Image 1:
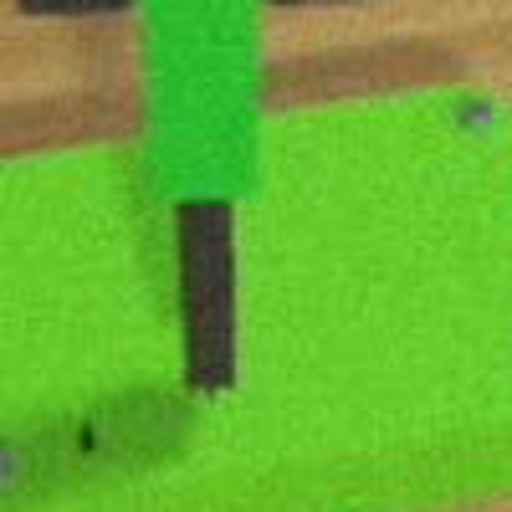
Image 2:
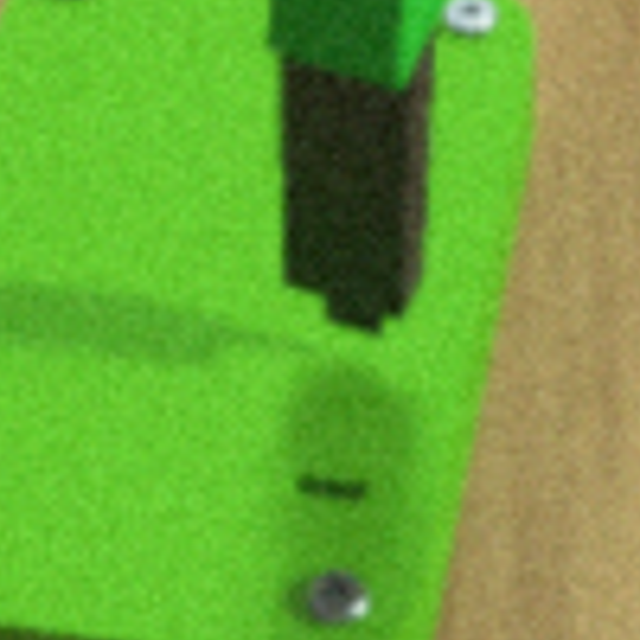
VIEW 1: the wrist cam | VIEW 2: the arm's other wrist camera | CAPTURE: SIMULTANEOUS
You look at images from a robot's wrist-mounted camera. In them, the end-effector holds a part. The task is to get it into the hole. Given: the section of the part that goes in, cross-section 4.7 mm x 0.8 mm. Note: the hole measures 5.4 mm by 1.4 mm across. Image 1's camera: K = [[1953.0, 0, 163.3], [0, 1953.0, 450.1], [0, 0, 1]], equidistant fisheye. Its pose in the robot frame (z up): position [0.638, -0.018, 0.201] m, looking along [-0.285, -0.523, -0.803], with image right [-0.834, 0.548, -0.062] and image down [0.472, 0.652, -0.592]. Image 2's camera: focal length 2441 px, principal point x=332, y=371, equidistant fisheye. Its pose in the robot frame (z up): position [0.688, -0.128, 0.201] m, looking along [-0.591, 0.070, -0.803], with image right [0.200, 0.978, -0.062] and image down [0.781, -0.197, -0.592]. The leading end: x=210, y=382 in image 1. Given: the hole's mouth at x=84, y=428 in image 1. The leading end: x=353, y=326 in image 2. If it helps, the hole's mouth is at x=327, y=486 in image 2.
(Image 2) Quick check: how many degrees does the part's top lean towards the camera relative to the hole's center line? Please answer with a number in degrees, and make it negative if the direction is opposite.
0

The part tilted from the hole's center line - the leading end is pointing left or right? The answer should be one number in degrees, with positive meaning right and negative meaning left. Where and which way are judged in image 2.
-4

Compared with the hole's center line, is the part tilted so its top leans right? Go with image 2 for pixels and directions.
Yes

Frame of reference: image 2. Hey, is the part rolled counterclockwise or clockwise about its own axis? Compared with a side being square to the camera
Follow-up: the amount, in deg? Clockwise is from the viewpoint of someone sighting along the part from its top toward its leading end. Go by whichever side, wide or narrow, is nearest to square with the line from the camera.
Clockwise, 21°

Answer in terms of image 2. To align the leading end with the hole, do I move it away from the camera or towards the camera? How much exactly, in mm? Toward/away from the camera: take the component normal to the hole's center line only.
Towards, 12 mm

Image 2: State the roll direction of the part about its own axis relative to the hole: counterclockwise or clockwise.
Clockwise
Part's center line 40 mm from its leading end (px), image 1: x=199, y=80
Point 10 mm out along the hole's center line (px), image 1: x=73, y=360
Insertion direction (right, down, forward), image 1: [0.06, 0.59, 0.80]
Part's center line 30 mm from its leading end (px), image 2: x=357, y=39
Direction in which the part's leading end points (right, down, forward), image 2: [0.00, 0.59, 0.81]
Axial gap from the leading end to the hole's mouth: 3 mm
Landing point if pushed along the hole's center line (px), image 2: x=355, y=350
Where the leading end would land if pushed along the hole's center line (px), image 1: x=212, y=402

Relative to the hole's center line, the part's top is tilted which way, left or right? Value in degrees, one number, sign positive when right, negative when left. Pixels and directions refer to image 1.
1

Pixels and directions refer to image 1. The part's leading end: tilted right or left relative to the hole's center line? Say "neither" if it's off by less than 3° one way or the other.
neither
